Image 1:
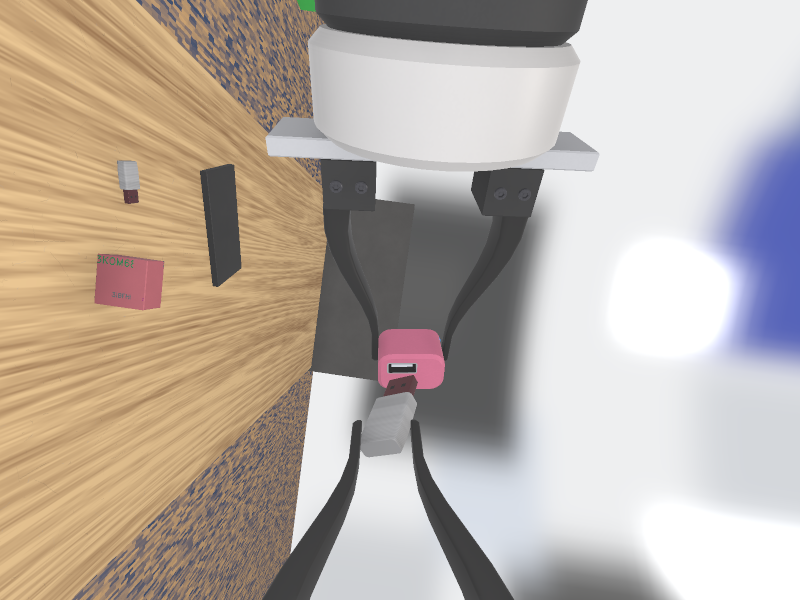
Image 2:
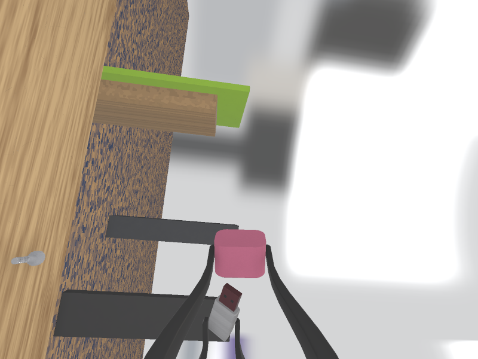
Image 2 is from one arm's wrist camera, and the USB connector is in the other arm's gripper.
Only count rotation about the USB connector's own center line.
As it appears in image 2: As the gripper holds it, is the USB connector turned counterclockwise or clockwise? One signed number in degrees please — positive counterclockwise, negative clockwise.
-28
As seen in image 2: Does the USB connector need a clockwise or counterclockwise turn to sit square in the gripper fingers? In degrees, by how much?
counterclockwise, 28°
